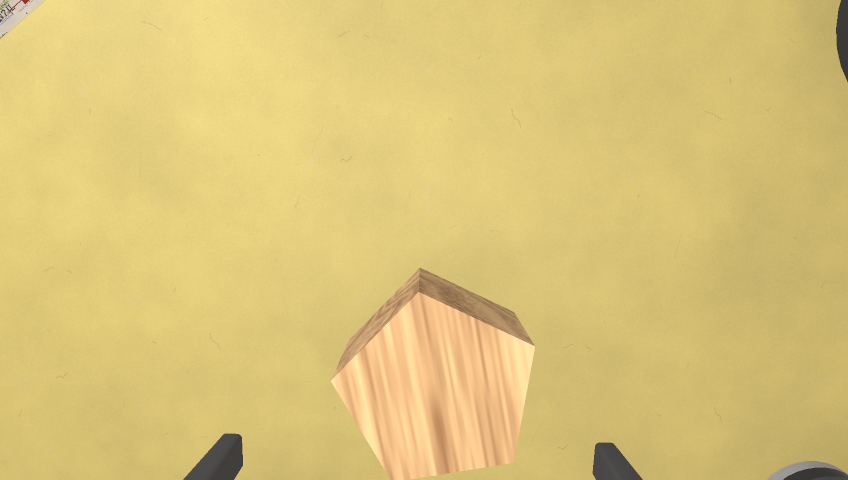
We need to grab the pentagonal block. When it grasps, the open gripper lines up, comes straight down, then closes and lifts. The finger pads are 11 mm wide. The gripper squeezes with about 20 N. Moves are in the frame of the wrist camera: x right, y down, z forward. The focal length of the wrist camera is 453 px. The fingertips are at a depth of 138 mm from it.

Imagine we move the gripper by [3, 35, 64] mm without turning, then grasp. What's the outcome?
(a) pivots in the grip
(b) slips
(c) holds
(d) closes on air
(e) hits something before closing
d

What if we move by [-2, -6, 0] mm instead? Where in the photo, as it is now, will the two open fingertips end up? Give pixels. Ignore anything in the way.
[236, 431] and [587, 439]

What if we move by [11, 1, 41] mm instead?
[312, 405] and [583, 411]

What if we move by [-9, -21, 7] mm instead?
[223, 375] and [558, 383]

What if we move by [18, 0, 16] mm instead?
[315, 429] and [629, 436]
